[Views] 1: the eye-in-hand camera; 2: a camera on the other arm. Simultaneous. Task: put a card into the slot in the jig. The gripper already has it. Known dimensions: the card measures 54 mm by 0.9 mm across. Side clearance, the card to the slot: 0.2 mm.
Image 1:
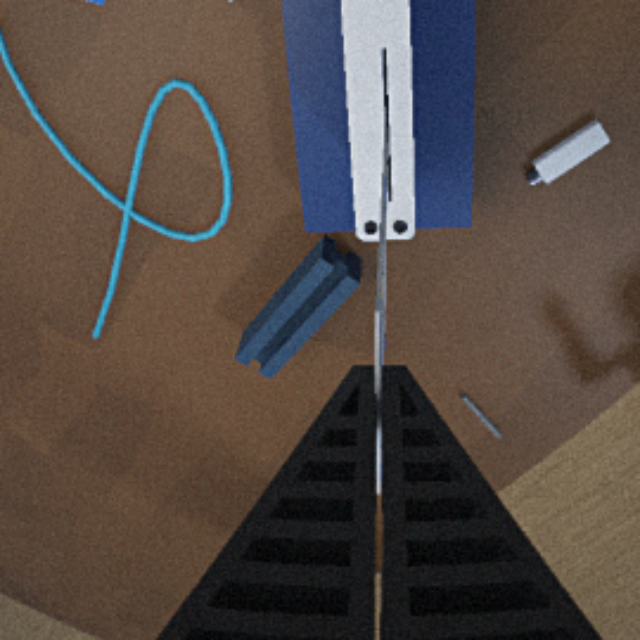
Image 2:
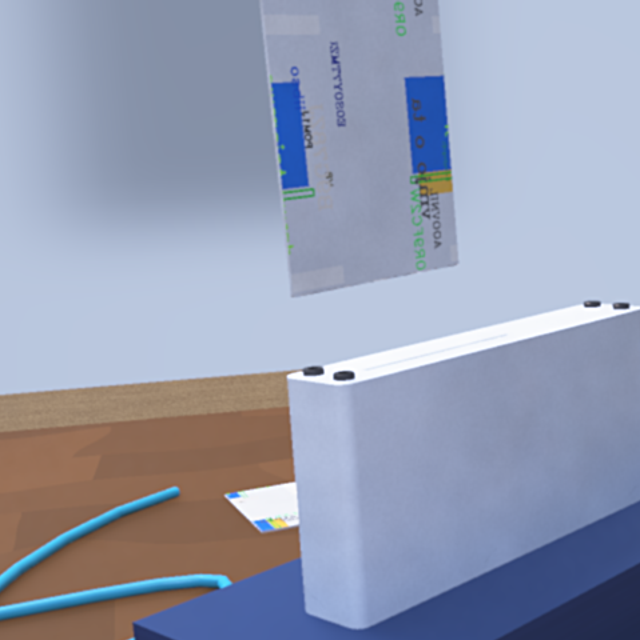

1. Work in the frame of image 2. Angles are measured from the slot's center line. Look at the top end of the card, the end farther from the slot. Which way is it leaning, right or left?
Left
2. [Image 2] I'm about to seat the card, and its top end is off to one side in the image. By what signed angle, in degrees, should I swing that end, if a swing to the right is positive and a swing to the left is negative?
1.6°
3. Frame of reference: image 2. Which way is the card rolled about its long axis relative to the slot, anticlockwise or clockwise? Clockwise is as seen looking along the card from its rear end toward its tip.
Clockwise
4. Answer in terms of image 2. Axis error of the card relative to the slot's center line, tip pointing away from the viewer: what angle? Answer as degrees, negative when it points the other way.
0.3
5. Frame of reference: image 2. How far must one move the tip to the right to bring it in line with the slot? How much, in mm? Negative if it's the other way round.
14.2
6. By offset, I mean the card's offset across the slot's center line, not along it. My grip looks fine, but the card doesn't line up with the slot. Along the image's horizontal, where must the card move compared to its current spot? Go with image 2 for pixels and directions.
To the right of it.
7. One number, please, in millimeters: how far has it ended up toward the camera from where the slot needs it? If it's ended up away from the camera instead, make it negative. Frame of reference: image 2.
+12.7 mm
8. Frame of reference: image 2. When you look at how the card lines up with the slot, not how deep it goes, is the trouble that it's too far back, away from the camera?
No
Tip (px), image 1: [385, 207]
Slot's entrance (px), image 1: [387, 128]
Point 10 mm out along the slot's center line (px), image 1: [387, 139]
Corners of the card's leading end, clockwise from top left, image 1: [384, 131], [387, 131], [386, 274], [383, 274]
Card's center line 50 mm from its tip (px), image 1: [382, 306]
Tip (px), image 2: [380, 280]
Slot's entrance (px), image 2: [441, 350]
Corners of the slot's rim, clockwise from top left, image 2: [366, 368], [504, 334], [508, 334], [370, 369]
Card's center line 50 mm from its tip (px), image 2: [360, 67]
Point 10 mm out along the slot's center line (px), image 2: [439, 312]
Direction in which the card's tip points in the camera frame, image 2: [0.08, 0.98, 0.19]
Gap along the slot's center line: 20.5 mm
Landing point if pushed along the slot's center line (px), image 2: [385, 363]
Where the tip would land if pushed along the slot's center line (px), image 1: [385, 180]
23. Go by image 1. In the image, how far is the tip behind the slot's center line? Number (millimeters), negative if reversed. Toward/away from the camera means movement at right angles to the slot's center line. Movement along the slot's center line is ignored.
19.0
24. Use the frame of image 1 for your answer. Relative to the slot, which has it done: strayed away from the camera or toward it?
away
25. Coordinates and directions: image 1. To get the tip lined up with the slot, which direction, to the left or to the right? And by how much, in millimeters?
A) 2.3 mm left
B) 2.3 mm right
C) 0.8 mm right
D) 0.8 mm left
C
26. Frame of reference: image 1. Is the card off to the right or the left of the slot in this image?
The left
